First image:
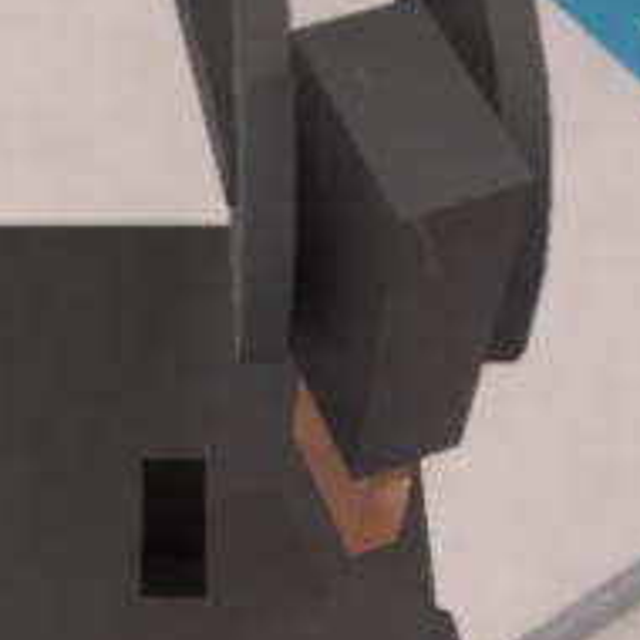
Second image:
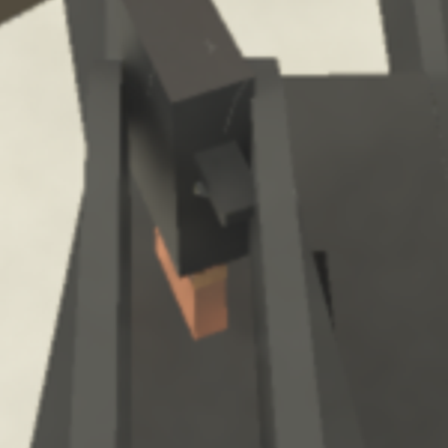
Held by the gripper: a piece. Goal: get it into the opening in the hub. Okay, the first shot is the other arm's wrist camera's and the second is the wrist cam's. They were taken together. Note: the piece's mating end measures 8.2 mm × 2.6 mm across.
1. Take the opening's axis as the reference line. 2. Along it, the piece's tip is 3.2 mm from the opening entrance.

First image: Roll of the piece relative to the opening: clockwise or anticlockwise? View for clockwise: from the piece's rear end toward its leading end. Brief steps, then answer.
Across its leading end, its midline runs from (322, 496) to (363, 482)
Matched to the opening, that would run from (321, 489) to (365, 489)
So it's rolled about 21° anticlockwise
Answer: anticlockwise
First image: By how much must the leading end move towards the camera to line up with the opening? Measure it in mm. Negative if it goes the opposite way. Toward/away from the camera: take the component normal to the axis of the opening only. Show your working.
The first image: leading end at (343, 489), opening at (173, 525)
The second image: leading end at (190, 291), opening at (308, 304)
Let g be the gap along the axis, d the offset away from the first image's camera, and s the offset to the right in the first image
s ≈ 9.4 mm
In the first image it looks 1.9 mm out along the axis: 0.52 g + 0.85 d - 0.08 s = 1.9
In the second image it looks -0.4 mm out along the axis: 0.44 g - 0.89 d - 0.08 s = -0.4
Solving: g = 3.2 mm, d = 1.2 mm
Answer: 1.2
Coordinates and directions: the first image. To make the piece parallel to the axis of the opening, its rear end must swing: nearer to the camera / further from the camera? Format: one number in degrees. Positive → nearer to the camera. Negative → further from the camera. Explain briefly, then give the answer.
Leading end at (343, 489)
30 mm back along its center line: (404, 128)
If it were straight, that would be at (399, 88)
The difference has a component of 38.1 px nearer to the camera
At about 17.11 px/mm, that's 38.1 / 17.11 = 2.2 mm
Its rear end leans asin(2.2 / 30) = 4° that way, so its leading end points further from the camera
Answer: -4
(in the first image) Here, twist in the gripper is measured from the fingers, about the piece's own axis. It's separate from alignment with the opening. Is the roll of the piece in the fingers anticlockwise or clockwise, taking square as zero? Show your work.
Across its leading end, its midline runs from (322, 496) to (363, 482)
Square in the fingers, that would run from (321, 489) to (365, 489)
So it's rolled about 21° anticlockwise
Answer: anticlockwise
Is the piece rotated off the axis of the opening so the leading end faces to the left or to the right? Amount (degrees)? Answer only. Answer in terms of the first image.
0°
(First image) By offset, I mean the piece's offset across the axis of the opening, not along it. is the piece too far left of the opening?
no
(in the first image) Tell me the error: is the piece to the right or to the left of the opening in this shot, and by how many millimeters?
To the right, 9.4 millimeters
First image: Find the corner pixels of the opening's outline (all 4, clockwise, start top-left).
(142, 458), (205, 458), (206, 598), (139, 598)
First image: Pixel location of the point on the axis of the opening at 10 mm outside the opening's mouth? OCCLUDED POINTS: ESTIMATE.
(172, 424)
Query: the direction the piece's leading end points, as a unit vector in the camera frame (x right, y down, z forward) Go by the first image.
[0.00, 0.56, 0.83]
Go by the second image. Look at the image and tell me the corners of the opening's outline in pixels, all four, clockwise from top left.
(280, 251), (326, 251), (337, 361), (289, 361)
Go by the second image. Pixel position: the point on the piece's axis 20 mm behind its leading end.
(185, 138)
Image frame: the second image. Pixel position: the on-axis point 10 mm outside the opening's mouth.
(314, 243)
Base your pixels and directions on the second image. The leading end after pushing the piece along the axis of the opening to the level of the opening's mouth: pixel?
(191, 310)
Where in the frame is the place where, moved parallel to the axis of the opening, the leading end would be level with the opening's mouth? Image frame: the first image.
(339, 519)
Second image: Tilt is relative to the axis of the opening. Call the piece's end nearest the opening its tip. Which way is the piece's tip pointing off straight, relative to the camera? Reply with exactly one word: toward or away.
toward
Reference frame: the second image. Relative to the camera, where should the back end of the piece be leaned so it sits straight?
Toward the camera
